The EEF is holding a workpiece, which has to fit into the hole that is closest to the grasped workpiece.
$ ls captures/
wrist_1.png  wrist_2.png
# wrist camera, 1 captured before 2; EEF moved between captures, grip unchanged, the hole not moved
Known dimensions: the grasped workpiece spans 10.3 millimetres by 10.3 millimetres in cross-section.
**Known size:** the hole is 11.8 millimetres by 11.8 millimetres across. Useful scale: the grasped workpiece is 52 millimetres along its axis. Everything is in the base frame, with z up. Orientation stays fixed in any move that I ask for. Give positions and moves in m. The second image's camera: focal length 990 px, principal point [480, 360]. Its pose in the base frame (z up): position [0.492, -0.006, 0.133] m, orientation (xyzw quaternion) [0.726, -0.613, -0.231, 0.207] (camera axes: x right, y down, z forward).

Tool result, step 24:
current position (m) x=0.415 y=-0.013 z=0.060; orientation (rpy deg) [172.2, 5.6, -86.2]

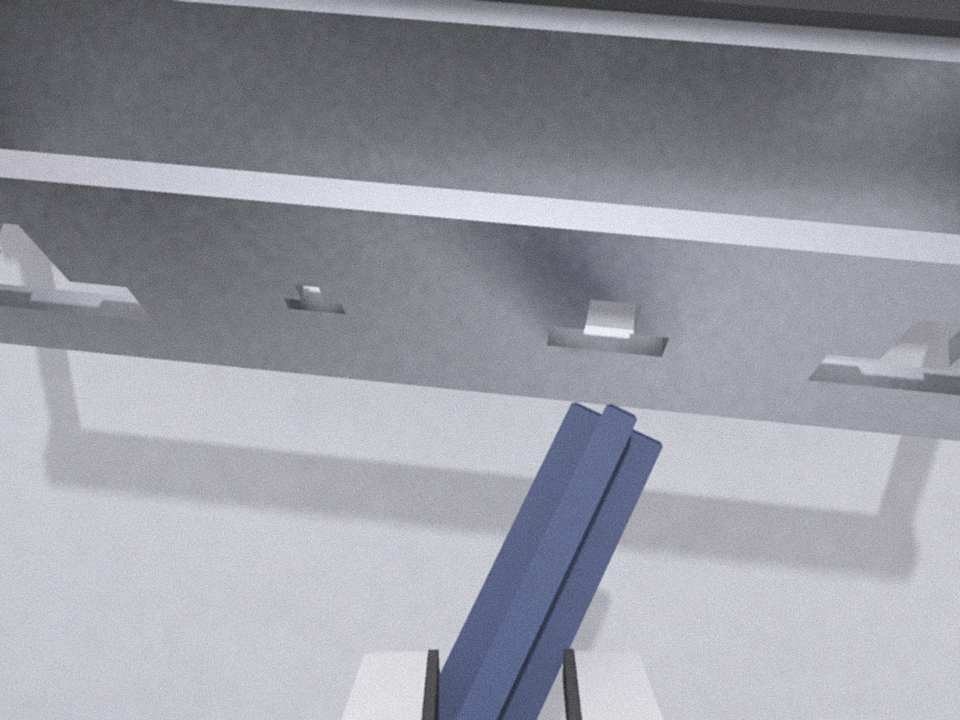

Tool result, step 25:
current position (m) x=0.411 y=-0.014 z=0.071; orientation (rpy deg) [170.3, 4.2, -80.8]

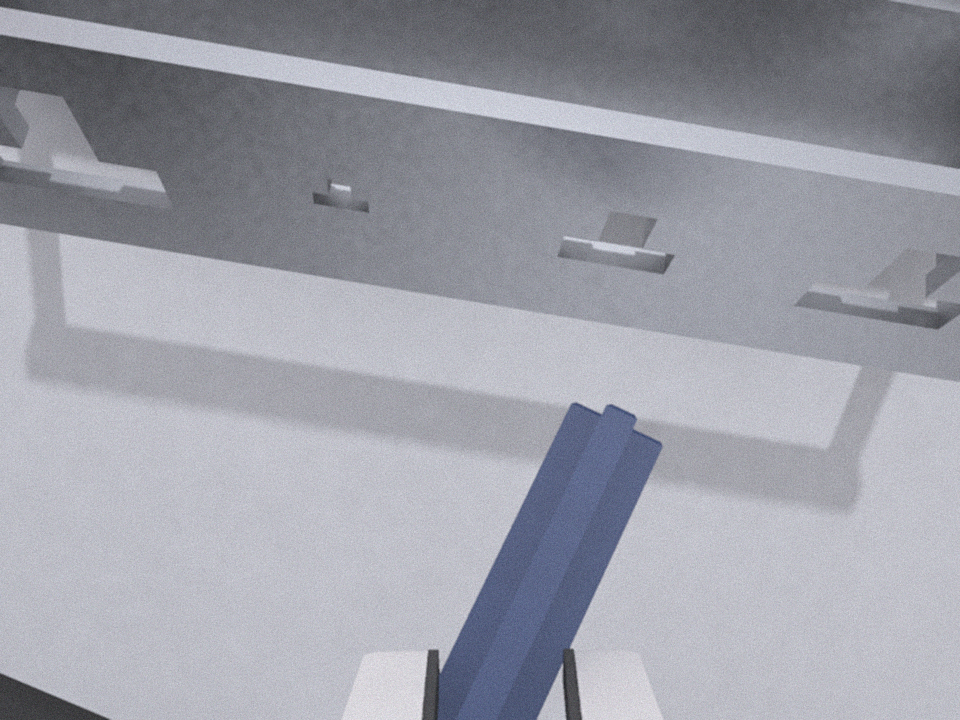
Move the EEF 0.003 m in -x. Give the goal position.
x=0.408 y=-0.014 z=0.071
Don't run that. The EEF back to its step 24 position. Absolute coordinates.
x=0.415 y=-0.013 z=0.060
